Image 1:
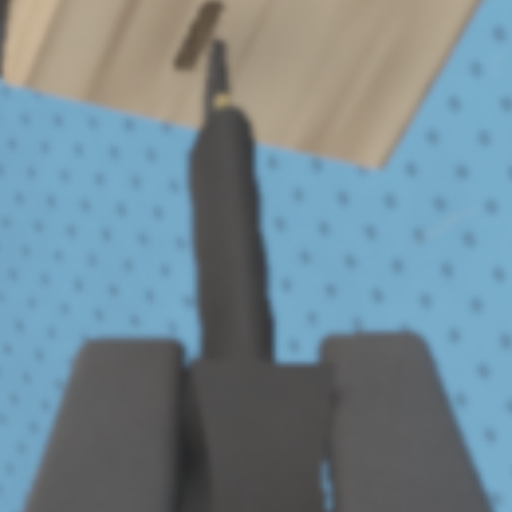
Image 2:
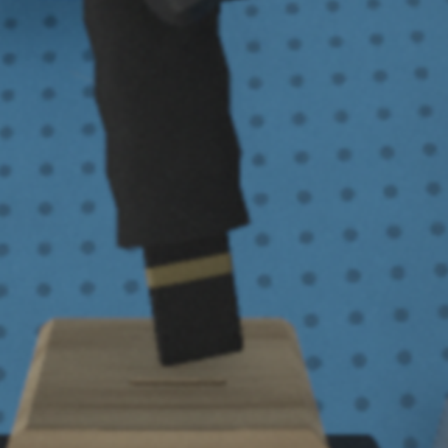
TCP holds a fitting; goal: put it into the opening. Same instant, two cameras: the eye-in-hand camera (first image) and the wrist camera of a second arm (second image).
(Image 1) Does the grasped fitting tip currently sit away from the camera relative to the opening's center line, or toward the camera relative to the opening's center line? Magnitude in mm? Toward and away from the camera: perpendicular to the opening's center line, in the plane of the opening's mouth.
2.3 mm away
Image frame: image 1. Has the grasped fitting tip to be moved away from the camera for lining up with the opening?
no
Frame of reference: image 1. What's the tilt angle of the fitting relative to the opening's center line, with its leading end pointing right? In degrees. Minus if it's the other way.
-3
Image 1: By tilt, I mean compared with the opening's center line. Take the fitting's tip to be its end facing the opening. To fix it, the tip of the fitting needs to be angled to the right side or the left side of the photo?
It needs to be angled to the right side.
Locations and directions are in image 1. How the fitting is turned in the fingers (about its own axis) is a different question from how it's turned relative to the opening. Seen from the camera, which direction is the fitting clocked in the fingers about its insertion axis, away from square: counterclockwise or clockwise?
clockwise
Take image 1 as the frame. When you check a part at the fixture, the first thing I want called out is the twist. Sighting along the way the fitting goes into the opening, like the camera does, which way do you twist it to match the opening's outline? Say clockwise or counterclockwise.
clockwise
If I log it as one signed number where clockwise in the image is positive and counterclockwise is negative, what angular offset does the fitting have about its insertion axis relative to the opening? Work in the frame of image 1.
-12°
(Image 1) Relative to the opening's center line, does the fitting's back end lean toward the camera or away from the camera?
toward
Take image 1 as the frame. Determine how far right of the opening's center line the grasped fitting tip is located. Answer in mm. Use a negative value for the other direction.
1.0
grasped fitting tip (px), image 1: x=213, y=74
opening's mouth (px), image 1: x=199, y=37
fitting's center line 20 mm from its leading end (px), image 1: x=230, y=273
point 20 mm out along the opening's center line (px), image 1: x=199, y=262
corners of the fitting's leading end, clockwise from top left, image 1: x=211, y=36, x=225, y=37, x=215, y=110, x=201, y=109
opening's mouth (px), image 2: x=177, y=382
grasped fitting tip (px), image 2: x=202, y=358
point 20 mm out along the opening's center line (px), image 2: x=177, y=116
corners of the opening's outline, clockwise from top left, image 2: x=129, y=378, x=225, y=378, x=226, y=385, x=129, y=385
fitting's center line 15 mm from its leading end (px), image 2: x=174, y=164
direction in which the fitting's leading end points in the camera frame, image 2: [0.14, 0.99, 0.00]
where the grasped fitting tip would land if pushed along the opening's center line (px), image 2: x=202, y=374
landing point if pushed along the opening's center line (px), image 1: x=213, y=60
